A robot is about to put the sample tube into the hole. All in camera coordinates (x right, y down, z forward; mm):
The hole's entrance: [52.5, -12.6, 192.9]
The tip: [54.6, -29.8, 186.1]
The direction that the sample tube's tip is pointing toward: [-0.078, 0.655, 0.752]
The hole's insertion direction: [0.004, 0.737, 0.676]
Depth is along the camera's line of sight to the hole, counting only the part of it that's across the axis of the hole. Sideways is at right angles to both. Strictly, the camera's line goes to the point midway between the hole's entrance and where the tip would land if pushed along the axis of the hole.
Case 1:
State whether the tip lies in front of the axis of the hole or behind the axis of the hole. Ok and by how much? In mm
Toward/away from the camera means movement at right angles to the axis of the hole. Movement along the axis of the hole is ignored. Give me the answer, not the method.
7.0 mm behind
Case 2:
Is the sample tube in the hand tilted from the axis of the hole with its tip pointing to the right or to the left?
Left
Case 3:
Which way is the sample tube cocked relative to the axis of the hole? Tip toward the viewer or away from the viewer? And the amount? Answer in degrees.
5° away
